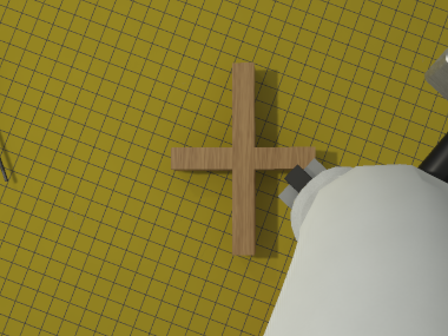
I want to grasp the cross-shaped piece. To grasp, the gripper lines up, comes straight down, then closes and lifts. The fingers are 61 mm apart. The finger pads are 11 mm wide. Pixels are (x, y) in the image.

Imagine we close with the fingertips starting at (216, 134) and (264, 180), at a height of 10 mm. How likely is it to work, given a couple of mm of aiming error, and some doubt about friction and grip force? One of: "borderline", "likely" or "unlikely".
likely
